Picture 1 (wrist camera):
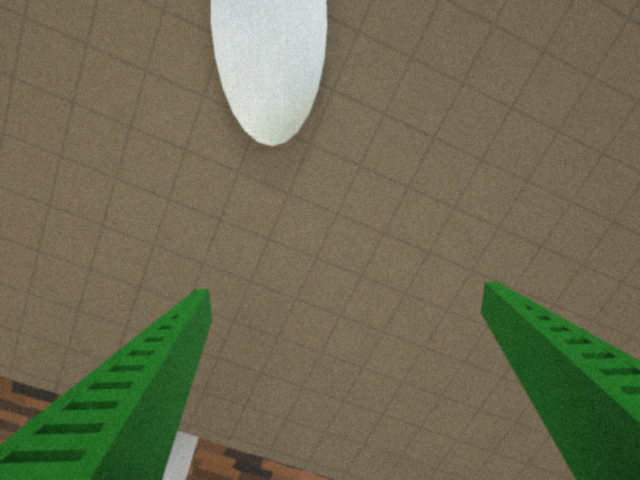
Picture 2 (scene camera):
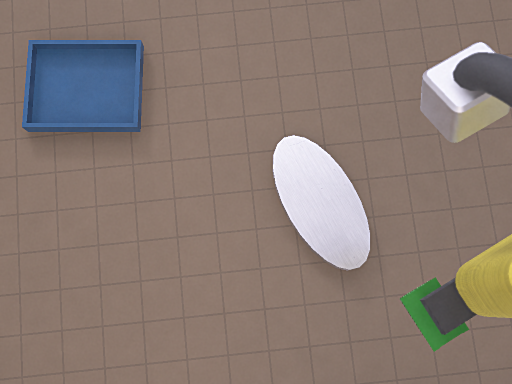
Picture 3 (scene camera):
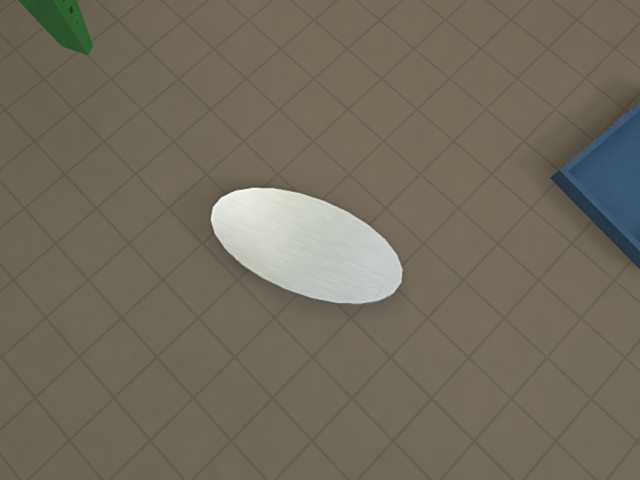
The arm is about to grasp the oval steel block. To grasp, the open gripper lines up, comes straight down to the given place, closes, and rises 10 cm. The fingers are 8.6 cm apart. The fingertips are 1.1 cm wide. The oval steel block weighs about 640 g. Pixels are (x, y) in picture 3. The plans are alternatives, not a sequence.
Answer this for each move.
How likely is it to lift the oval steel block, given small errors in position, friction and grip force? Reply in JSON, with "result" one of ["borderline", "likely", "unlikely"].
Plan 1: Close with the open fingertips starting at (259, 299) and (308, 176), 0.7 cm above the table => {"result": "likely"}
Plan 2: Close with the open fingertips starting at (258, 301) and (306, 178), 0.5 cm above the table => {"result": "likely"}
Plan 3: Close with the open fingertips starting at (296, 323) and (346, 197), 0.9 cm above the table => {"result": "likely"}
